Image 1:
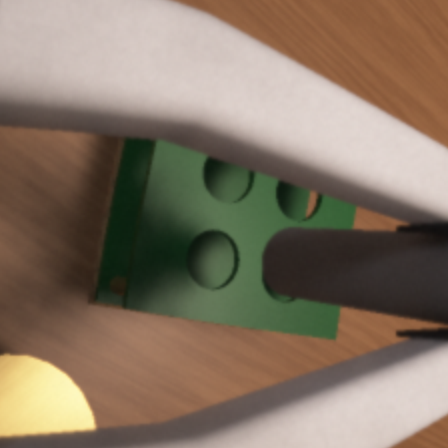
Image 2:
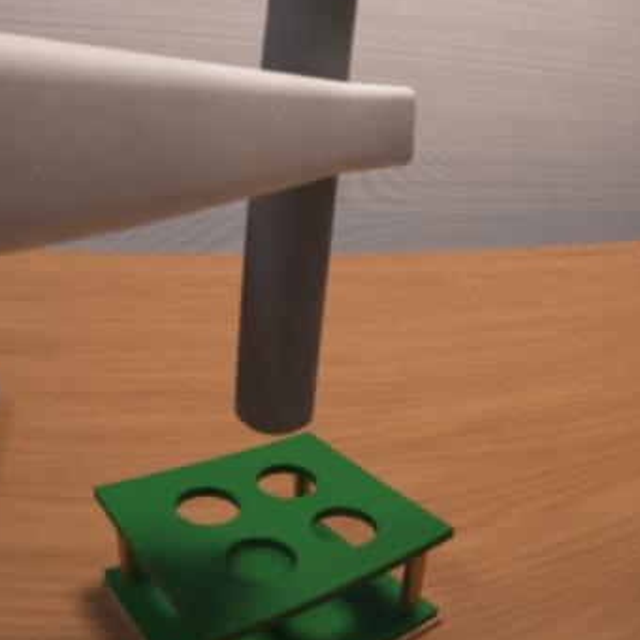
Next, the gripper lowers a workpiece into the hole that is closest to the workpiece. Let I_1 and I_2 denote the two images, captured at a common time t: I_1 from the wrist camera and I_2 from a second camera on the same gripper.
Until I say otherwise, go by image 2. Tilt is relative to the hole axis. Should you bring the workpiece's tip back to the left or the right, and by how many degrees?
The right, 2°
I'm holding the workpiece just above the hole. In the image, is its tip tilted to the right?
No
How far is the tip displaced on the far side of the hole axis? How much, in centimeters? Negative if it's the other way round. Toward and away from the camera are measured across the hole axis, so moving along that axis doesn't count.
0.17
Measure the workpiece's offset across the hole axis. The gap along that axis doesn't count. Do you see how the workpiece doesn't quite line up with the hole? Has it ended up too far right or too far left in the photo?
It's ended up too far right.
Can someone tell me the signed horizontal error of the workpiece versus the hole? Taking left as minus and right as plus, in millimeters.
+1.6 mm
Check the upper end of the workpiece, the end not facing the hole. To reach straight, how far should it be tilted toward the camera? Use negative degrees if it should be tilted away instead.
-2°
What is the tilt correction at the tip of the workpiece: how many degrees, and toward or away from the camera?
2° toward the camera
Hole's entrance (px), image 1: [213, 259]
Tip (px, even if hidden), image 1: [287, 261]
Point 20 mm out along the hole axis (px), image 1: [247, 260]
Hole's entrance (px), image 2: [260, 558]
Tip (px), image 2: [273, 420]
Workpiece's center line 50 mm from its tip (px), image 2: [295, 167]
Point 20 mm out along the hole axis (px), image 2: [262, 486]
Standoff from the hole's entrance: 3.51 cm
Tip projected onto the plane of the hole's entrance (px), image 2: [268, 554]
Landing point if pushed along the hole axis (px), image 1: [221, 259]
